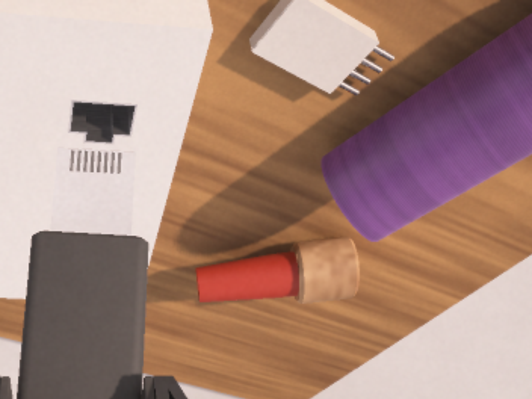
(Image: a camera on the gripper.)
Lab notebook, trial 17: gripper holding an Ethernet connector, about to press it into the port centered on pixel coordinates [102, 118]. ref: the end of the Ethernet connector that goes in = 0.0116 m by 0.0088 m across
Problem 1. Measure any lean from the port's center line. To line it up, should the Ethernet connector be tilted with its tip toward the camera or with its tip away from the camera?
Tilt it 17° with its tip away from the camera.
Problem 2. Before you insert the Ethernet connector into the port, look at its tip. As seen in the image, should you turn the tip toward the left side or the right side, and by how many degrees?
The left side, 6 degrees
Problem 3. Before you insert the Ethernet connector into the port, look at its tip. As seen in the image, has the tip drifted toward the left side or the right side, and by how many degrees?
The right side, 6 degrees
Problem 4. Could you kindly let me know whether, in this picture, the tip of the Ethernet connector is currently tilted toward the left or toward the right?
The tip is tilted toward the right.
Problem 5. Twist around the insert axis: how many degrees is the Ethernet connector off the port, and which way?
5°, counterclockwise
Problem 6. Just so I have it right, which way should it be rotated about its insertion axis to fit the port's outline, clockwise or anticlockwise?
Clockwise
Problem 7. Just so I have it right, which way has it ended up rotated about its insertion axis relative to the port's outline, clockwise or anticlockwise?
Anticlockwise
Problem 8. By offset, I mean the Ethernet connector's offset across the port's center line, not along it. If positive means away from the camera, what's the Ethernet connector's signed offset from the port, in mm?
-17.5 mm
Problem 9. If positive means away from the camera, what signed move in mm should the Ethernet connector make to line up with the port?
+17.5 mm
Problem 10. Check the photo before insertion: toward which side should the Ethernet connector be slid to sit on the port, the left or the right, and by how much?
The right, 1.3 mm
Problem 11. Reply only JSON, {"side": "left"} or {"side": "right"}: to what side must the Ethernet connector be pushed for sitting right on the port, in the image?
{"side": "right"}
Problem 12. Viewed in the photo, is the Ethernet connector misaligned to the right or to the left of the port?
Left
